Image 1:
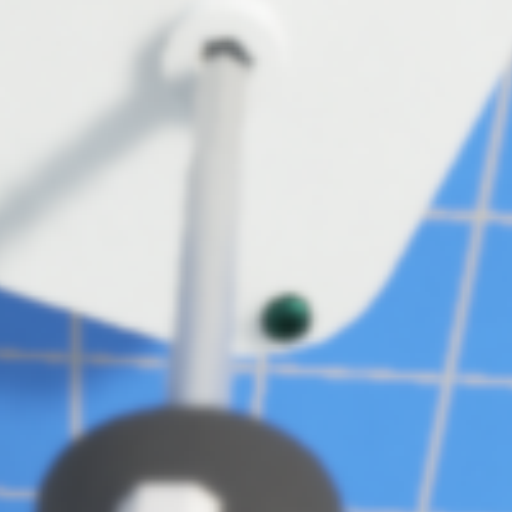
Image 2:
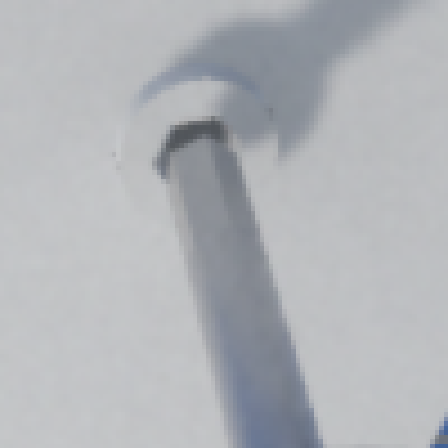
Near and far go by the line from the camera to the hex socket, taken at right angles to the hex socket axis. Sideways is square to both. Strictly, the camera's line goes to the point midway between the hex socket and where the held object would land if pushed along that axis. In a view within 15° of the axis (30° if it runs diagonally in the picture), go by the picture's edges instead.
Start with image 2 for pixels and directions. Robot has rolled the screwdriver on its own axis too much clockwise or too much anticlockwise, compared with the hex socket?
anticlockwise
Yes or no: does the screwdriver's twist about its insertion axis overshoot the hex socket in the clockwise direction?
No
